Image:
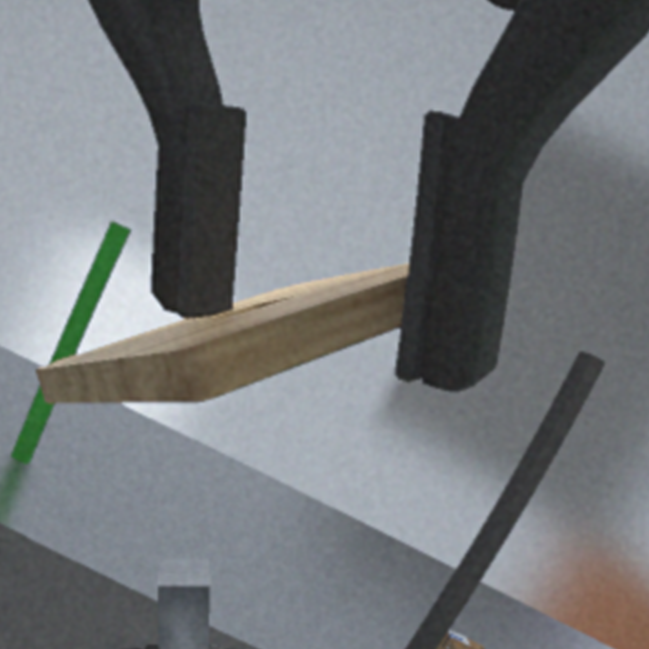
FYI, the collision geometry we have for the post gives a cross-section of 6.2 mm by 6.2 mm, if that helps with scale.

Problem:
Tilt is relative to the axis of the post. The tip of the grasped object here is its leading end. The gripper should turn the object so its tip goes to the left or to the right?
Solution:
So the tip goes to the left.

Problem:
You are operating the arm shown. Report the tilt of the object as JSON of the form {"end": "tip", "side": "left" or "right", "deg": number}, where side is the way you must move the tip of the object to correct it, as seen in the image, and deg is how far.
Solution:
{"end": "tip", "side": "left", "deg": 17}

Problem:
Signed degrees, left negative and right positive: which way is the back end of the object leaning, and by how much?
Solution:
-17°

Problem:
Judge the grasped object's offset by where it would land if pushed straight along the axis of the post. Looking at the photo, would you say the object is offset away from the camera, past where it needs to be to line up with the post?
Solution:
No

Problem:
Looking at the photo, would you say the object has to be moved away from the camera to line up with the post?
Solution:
Yes

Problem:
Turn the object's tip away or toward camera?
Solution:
away

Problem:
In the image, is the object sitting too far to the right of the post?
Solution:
Yes

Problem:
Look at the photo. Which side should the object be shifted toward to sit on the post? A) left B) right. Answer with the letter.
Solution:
A

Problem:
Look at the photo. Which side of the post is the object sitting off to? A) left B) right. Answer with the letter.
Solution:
B
